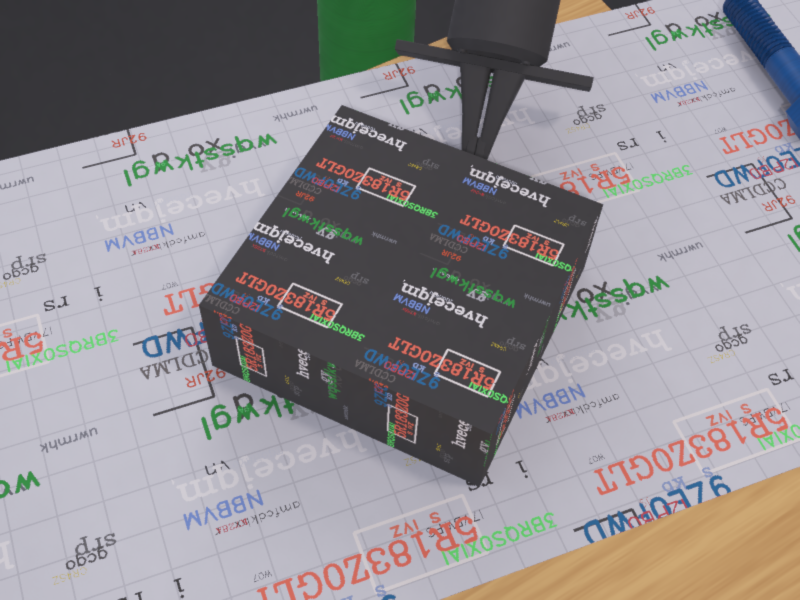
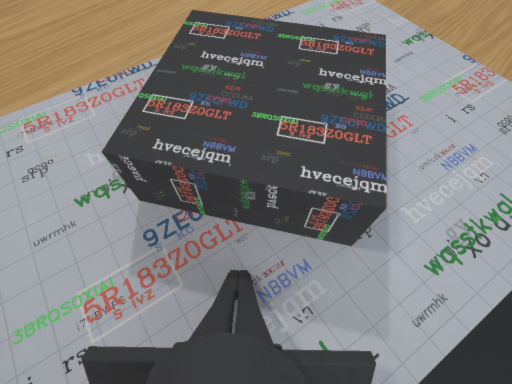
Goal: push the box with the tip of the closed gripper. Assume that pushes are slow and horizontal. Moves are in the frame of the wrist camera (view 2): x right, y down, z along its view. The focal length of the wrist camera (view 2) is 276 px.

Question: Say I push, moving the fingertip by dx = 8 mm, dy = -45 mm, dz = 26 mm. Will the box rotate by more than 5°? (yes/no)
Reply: no
